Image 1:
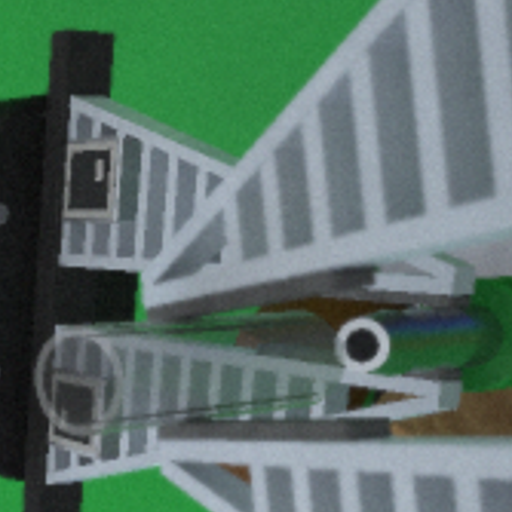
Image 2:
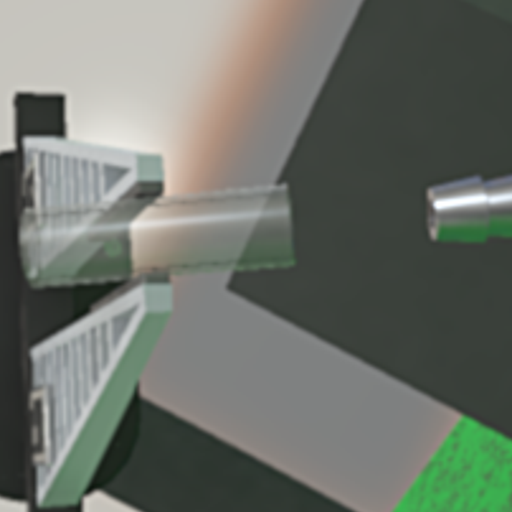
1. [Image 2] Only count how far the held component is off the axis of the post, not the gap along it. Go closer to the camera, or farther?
Closer.
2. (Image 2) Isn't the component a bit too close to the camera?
No
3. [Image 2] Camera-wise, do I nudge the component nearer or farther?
nearer
